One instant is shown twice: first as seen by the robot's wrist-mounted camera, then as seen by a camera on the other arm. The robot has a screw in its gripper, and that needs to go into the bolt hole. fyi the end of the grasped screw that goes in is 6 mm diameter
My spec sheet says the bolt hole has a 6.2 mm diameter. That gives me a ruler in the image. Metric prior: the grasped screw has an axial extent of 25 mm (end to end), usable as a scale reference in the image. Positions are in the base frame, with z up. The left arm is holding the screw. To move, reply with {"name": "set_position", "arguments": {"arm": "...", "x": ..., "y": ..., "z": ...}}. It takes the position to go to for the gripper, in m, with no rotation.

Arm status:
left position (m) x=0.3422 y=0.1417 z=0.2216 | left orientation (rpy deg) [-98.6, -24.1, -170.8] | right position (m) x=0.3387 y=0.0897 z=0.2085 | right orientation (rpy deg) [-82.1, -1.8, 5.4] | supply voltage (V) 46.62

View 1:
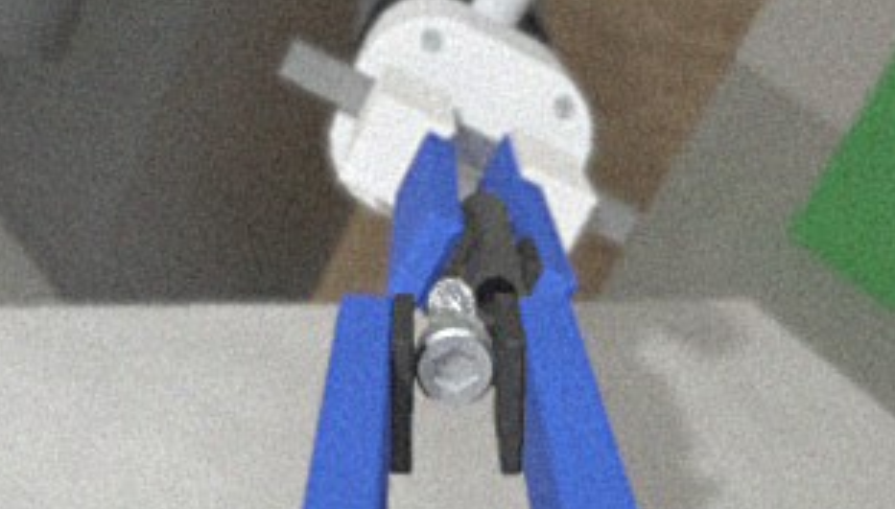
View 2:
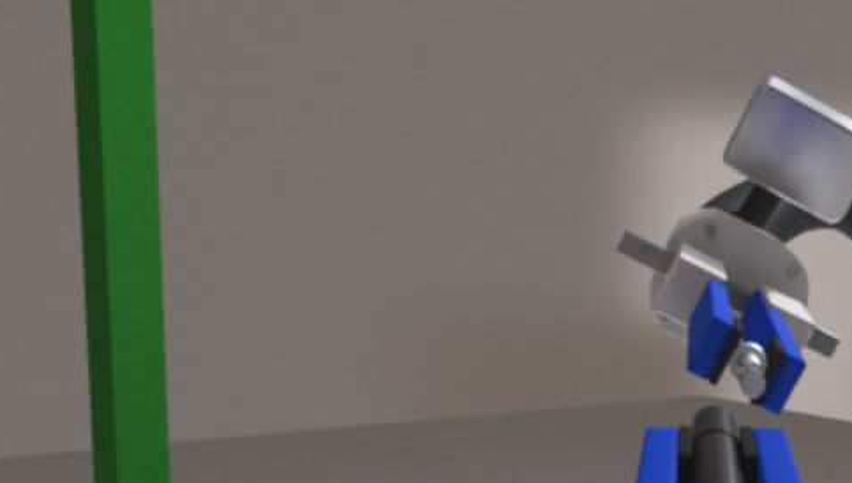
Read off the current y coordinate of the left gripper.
0.1417 m
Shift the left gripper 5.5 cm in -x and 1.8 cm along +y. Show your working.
Now at x=0.3422 y=0.1417 z=0.2216
Move by x=-0.0550 y=0.0180 z=0.0000
x: 0.3422 - 0.0550 = 0.2872
y: 0.1417 + 0.0180 = 0.1597
z: 0.2216 + 0.0000 = 0.2216
So: {"name": "set_position", "arguments": {"arm": "left", "x": 0.2872, "y": 0.1597, "z": 0.2216}}
